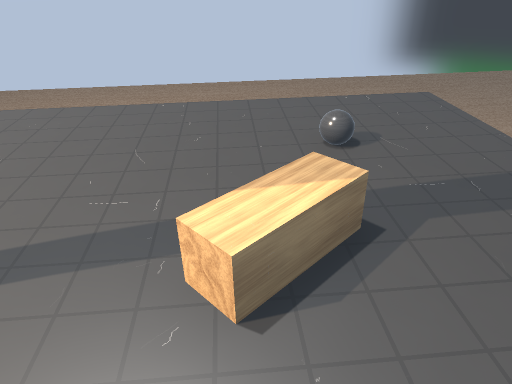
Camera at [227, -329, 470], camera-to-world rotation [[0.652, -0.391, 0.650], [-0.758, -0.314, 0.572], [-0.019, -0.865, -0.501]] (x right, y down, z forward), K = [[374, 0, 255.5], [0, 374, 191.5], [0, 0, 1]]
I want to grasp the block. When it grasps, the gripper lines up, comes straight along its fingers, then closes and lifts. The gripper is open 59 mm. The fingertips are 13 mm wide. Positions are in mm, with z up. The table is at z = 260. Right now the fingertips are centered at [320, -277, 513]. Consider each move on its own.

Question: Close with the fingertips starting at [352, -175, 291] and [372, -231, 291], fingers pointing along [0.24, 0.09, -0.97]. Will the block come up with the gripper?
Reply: No

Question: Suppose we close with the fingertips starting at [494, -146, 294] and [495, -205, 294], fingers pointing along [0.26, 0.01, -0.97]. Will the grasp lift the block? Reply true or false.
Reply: false
